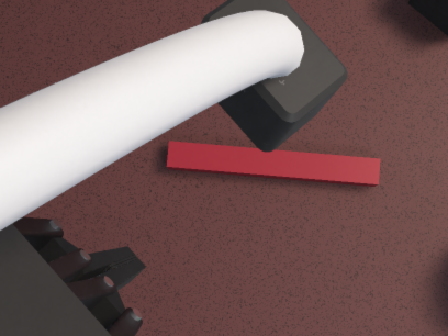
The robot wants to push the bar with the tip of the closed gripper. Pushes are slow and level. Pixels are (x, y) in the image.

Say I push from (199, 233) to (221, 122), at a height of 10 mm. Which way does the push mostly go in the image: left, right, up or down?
up

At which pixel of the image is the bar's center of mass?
(273, 164)

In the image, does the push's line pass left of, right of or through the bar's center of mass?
Left of it

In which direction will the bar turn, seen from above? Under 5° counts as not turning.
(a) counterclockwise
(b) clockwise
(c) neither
b
